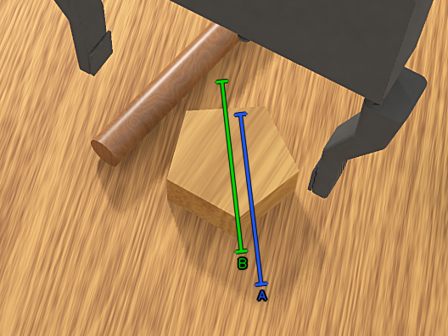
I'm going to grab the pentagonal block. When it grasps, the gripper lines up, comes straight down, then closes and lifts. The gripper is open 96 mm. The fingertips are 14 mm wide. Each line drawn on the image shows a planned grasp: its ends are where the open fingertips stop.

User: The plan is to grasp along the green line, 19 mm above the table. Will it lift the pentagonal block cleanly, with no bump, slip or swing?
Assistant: Yes.
